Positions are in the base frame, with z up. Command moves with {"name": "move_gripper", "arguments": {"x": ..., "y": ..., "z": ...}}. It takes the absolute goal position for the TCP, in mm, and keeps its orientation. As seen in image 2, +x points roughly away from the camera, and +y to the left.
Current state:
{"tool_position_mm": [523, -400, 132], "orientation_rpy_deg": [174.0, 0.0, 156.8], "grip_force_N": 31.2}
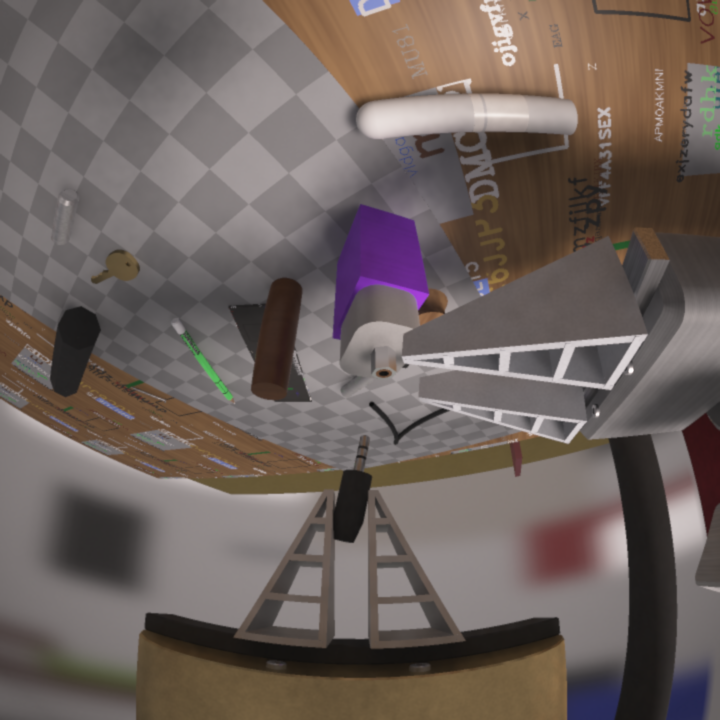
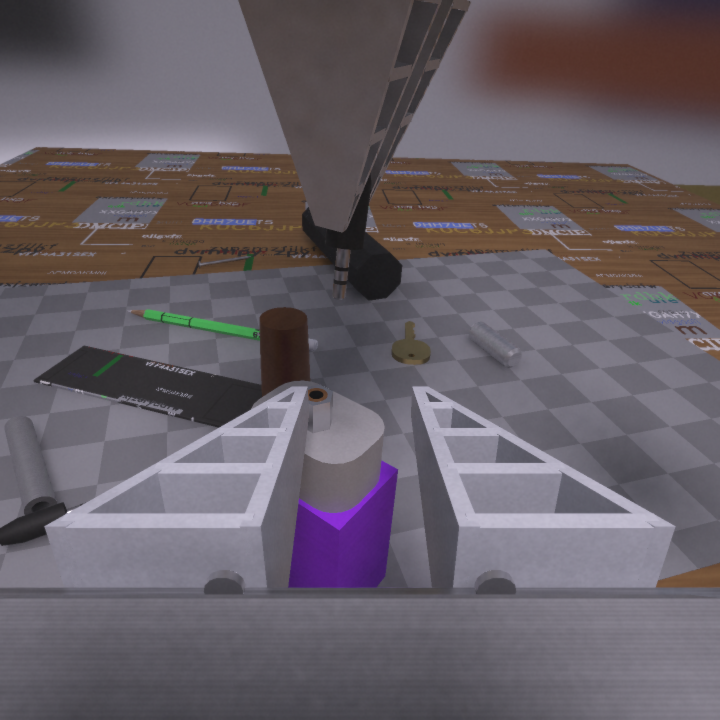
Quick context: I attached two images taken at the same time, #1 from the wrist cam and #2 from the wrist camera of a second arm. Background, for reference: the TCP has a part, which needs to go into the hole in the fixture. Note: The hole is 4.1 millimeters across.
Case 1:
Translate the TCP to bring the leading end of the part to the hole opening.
{"name": "move_gripper", "arguments": {"x": 517, "y": -394, "z": 105}}

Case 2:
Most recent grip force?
31.2 N

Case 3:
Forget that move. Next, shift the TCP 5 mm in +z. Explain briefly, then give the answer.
Now at [523, -400, 132]
Move by [0, 0, 5]
x: 523 + 0 = 523
y: -400 + 0 = -400
z: 132 + 5 = 137
Answer: {"name": "move_gripper", "arguments": {"x": 523, "y": -400, "z": 137}}
